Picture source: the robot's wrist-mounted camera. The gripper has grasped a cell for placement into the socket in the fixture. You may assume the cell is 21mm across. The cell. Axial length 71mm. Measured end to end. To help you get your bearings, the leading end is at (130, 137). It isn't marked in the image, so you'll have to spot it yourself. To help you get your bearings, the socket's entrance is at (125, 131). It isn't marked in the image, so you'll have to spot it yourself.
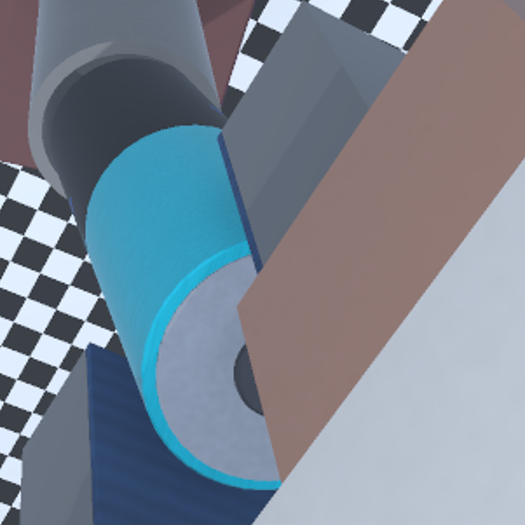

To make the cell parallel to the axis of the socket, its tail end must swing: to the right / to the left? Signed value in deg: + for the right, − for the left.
-8
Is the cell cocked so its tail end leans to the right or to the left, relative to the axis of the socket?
right
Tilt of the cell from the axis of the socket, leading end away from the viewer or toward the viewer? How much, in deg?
11° away
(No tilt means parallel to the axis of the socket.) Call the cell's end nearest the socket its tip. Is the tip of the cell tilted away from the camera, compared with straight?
Yes
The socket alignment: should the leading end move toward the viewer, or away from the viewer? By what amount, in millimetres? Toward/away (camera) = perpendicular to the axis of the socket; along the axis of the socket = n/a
1.0 mm away
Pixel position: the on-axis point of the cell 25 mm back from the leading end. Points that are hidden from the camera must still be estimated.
(167, 193)
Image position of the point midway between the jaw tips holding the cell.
(246, 287)
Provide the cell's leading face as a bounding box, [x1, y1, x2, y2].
[50, 57, 210, 214]
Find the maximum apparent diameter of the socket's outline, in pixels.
167
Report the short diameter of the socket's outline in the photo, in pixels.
149
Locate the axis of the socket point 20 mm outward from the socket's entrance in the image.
(130, 205)
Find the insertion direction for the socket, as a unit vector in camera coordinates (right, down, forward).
[0.02, -0.46, 0.89]
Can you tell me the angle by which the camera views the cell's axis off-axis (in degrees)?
17
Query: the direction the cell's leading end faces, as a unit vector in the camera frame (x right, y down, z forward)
[-0.11, -0.27, 0.96]
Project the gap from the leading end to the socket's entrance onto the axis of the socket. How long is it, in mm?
4.1 mm
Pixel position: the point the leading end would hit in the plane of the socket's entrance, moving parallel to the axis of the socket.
(129, 124)
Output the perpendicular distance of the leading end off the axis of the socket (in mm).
1.2
